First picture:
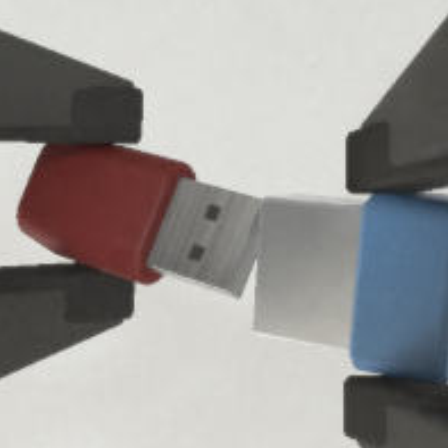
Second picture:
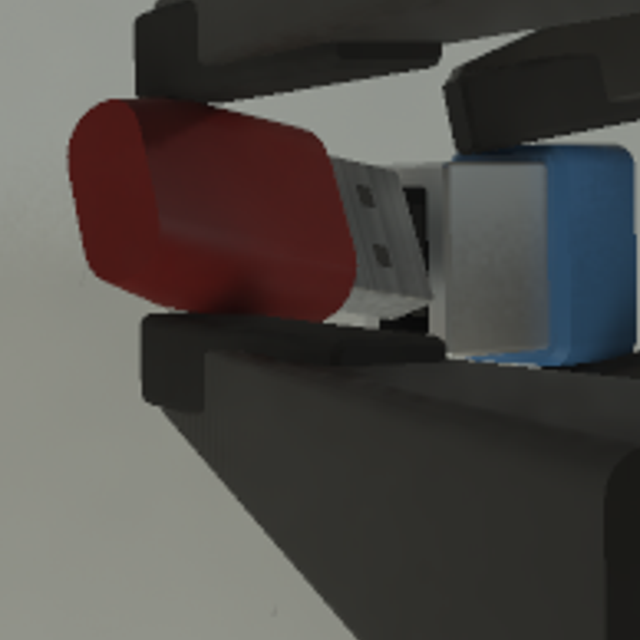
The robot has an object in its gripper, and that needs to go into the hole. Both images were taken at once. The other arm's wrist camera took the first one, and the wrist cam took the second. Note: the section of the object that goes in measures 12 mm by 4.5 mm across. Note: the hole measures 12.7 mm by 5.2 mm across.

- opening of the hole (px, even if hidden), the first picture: (274, 263)
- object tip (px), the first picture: (252, 250)
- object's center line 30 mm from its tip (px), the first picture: (59, 192)
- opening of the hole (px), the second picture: (402, 260)
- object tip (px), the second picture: (395, 245)
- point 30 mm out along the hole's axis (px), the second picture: (133, 274)
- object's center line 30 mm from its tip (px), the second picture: (138, 195)
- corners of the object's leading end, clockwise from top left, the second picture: (355, 191), (398, 169), (437, 302), (391, 320)
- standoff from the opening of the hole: 2.4 mm
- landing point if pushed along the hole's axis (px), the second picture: (414, 244)
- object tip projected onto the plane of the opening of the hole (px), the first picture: (269, 252)
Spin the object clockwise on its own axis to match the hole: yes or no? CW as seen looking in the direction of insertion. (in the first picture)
yes
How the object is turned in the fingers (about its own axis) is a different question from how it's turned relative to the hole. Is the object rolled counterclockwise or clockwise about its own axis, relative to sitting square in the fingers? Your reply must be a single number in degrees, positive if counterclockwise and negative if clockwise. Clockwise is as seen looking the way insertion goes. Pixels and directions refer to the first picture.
23
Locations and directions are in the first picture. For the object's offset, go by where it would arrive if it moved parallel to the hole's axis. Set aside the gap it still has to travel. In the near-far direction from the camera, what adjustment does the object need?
Move it farther from the camera.
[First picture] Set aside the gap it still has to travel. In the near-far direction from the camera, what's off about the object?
It's too near the camera.
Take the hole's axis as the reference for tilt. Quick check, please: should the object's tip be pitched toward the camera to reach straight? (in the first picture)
Yes
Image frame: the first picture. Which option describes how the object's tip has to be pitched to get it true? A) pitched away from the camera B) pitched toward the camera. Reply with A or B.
B
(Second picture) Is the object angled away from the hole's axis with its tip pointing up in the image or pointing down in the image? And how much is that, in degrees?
down, 9°
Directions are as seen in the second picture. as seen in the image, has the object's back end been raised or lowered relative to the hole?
it's been raised.
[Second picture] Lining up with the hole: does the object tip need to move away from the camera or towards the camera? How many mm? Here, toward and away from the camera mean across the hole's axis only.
away, 1.3 mm
